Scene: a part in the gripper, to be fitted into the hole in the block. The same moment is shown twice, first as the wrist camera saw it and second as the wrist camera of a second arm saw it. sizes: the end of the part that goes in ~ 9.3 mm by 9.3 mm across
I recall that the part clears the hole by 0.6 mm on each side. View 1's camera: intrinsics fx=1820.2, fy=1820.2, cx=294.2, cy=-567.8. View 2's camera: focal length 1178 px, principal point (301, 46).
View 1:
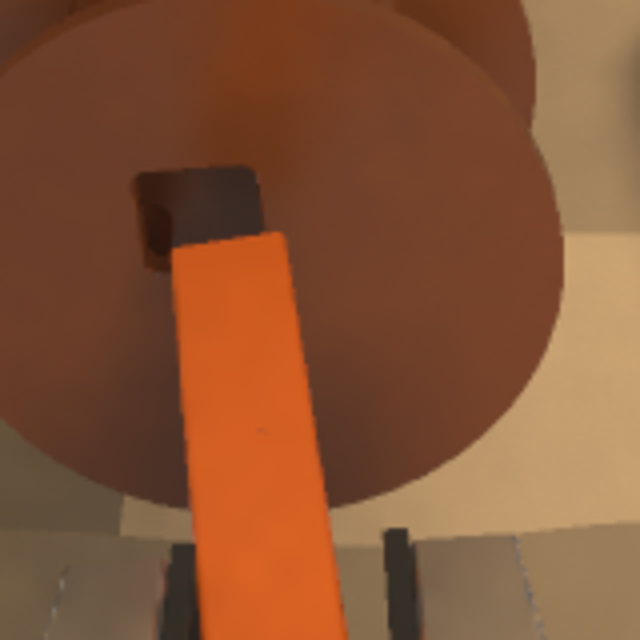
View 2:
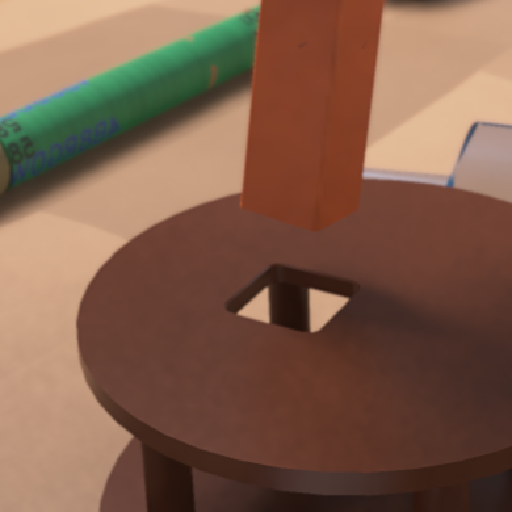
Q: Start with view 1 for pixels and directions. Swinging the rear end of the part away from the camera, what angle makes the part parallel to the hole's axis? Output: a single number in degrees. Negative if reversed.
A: -3
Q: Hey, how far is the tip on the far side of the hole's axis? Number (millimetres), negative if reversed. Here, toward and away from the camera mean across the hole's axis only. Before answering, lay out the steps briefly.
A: View 1: tip at (232, 284), hole at (200, 221)
View 2: tip at (300, 207), hole at (292, 295)
Let g be the gap along the axis, d the offset away from view 1's camera, and s the offset to the right in view 1
s ≈ 3.1 mm
In view 1 it looks 4.4 mm out along the axis: 0.66 g + 0.75 d - 0.01 s = 4.4
In view 2 it looks 8.8 mm out along the axis: 0.86 g - 0.34 d + 0.37 s = 8.8
Solving: g = 8.3 mm, d = -1.4 mm
Final answer: -1.4
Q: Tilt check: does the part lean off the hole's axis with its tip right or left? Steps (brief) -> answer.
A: Tip at (232, 284)
20 mm back along its center line: (258, 505)
If it were straight, that would be at (214, 495)
The difference has a component of 44.5 px right
At about 14.17 px/mm, that's 44.5 / 14.17 = 3.1 mm
Its rear end leans asin(3.1 / 20) = 9° that way, so its tip points left
Final answer: Left
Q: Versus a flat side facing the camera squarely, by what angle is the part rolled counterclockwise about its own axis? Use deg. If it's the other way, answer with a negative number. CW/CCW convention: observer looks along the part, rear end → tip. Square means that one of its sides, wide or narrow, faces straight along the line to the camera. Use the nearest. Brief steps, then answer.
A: Across its tip, its midline runs from (175, 293) to (288, 275)
Square to the camera, that would run from (175, 293) to (288, 275)
So it's rolled about 0°
Final answer: 0
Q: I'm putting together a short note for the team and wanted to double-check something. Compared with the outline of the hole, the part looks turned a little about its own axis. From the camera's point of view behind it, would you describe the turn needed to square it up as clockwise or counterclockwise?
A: Counterclockwise
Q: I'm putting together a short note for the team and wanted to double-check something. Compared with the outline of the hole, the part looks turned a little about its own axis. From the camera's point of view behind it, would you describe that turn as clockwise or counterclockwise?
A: Clockwise
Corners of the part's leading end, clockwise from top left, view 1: (169, 248), (284, 231), (292, 318), (180, 336)
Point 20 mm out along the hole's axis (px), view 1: (179, 411)
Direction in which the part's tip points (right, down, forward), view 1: [-0.13, -0.35, 0.93]
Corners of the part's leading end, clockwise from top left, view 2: (237, 206), (285, 184), (361, 208), (316, 232)
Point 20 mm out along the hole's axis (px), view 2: (285, 112)
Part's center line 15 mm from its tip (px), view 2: (316, 65)
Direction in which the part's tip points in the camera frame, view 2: [-0.10, 0.97, 0.23]
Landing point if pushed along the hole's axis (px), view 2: (302, 279)
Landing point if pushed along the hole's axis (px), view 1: (237, 212)
